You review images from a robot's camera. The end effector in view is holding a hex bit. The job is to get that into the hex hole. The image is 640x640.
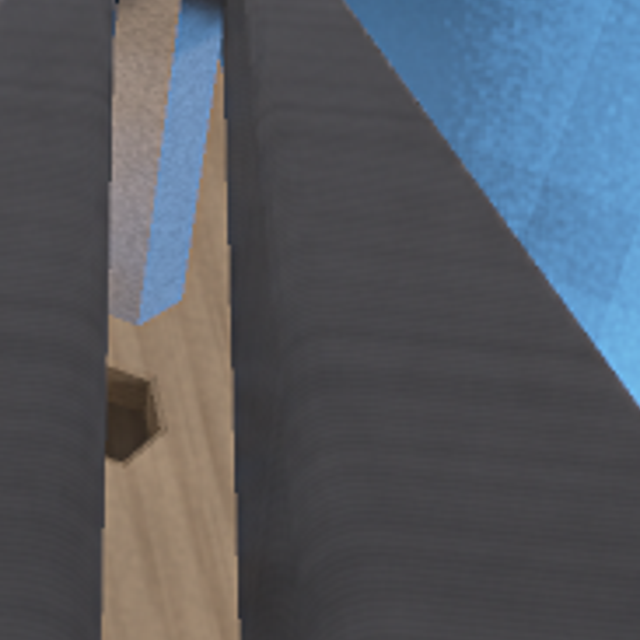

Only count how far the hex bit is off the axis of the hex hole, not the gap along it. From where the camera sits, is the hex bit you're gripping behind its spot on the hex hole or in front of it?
Behind
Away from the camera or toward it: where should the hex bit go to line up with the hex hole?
Toward it
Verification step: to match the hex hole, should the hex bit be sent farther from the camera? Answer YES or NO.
NO
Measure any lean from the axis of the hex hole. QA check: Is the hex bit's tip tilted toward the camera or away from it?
The tip is tilted 15° toward the camera.
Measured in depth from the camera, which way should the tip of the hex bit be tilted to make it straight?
Away from the camera
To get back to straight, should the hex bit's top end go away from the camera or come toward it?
Toward
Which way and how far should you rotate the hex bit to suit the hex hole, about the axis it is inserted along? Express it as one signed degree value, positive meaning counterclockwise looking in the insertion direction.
+5°
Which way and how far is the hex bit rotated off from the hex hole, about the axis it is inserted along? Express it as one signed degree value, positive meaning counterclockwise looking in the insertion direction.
-5°
